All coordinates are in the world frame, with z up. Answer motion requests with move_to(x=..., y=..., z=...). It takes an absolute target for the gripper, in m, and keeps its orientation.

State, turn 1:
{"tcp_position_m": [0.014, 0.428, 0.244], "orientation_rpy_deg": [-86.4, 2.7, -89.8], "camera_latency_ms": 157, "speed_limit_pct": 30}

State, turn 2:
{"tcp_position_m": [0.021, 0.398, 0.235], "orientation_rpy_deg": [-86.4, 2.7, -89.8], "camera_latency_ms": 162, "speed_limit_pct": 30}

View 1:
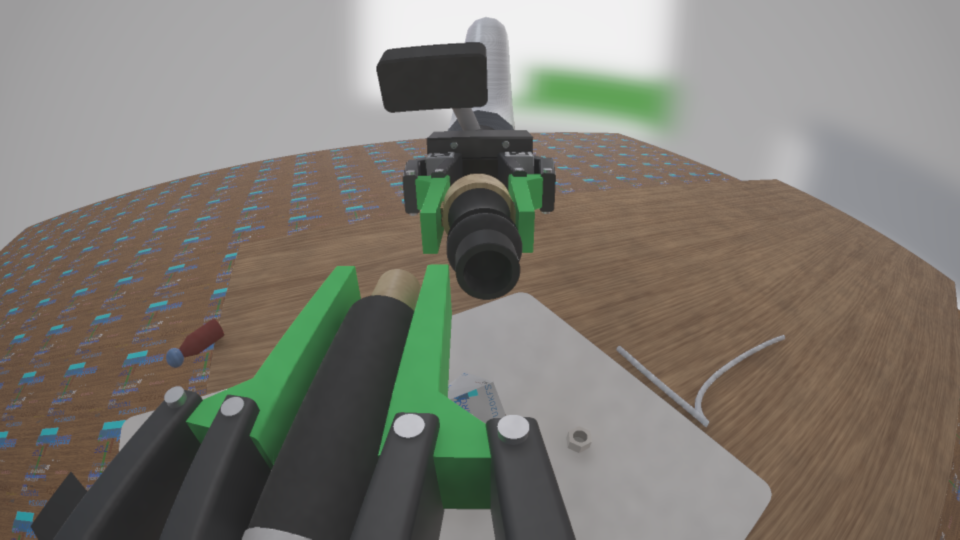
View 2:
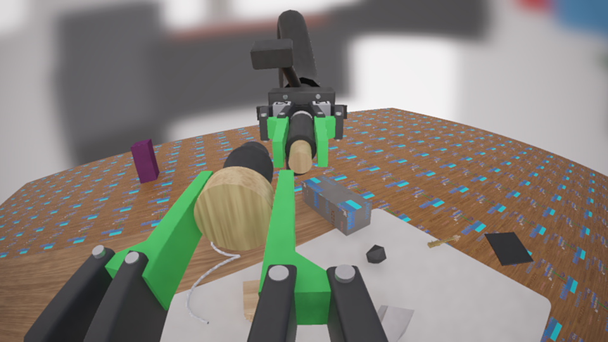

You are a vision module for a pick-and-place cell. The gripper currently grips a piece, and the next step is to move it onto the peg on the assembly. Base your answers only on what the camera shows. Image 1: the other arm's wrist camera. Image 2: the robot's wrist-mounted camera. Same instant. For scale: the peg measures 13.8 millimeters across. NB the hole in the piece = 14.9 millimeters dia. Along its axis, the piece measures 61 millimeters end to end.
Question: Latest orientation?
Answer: [-86.4, 2.7, -89.8]
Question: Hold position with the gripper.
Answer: move_to(x=0.021, y=0.398, z=0.235)
